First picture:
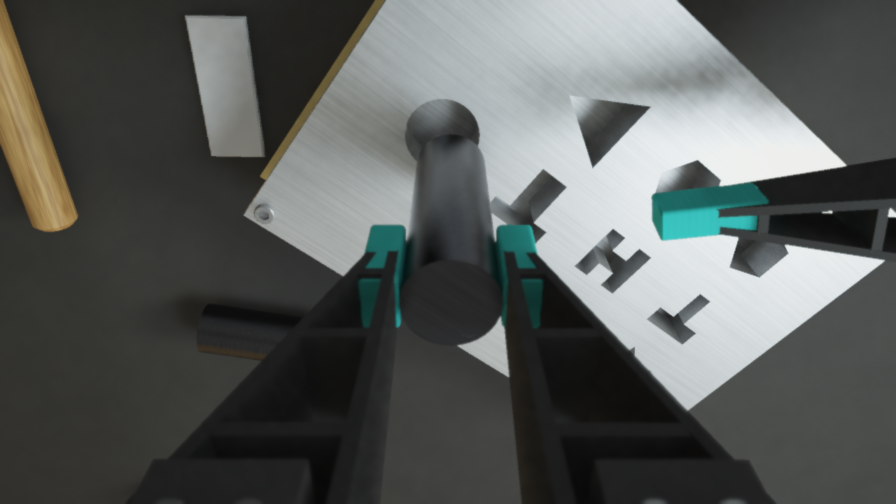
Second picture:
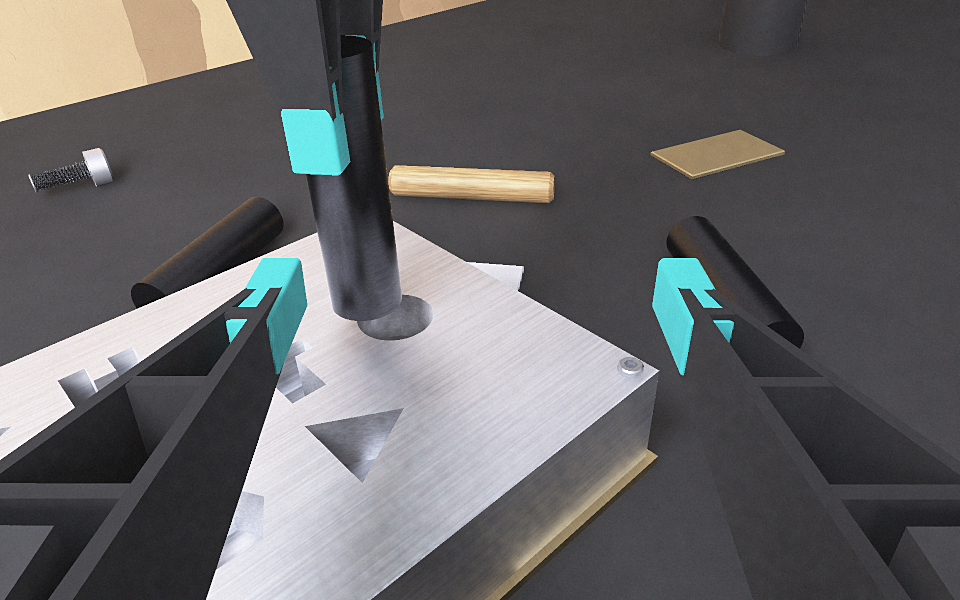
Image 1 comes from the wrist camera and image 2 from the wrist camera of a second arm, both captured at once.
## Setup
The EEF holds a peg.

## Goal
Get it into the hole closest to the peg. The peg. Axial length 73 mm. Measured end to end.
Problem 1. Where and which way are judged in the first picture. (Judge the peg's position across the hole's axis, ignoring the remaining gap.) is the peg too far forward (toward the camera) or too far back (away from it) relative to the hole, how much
too far back, 7 mm
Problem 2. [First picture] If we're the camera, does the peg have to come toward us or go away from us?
toward us
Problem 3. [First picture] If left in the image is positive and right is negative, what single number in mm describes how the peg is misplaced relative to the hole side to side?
-3 mm
